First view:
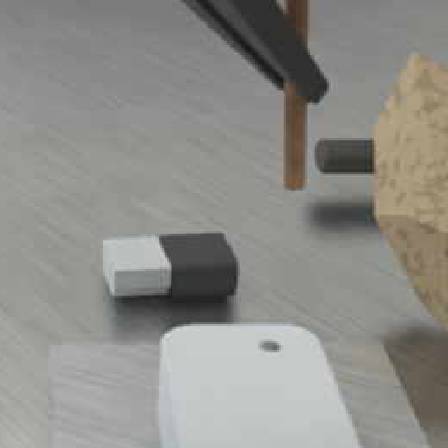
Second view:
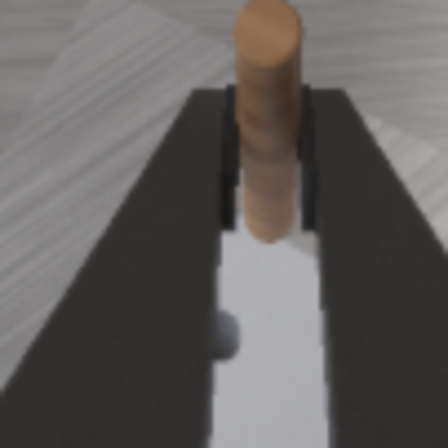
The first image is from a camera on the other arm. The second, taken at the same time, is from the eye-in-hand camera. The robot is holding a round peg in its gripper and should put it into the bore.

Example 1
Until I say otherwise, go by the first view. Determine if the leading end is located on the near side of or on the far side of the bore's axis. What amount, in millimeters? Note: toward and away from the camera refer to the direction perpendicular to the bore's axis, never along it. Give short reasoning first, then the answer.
The first view: leading end at [294, 187], bore at [270, 345]
The second view: leading end at [269, 215], bore at [219, 335]
Let g be the gap along the axis, d the offset away from the first view's camera, and s the offset to the right in the first view
s ≈ 1.1 mm
In the first view it looks 34.8 mm out along the axis: 0.87 g + 0.49 d = 34.8
In the second view it looks 2.6 mm across the axis (right is positive): -0.89 d + 0.46 s = 2.6
Solving: g = 41.3 mm, d = -2.4 mm
So: near side, 2.4 mm
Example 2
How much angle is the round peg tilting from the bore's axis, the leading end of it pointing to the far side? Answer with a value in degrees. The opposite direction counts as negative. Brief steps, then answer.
If it were straight, the round peg would be seen about 68° from end-on
It's seen about 69° from end-on
Its top leans 69 - 68 = 1° to the far side, so its leading end points to the near side
So: -1
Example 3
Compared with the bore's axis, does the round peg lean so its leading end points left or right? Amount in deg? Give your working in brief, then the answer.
Leading end at [294, 187]
30 mm back along its center line: [296, 47]
If it were straight, that would be at [310, 48]
The difference has a component of 14.5 px left
At about 4.91 px/mm, that's 14.5 / 4.91 = 3.0 mm
Its top leans asin(3.0 / 30) = 6° that way, so its leading end points right
So: right, 6 degrees
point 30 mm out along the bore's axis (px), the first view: [284, 230]
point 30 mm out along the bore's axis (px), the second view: [234, 247]
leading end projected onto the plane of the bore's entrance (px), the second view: [241, 341]
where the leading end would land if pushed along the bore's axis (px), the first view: [274, 351]
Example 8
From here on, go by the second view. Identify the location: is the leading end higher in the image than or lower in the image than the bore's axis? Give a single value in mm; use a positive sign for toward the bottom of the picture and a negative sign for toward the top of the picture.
0.6
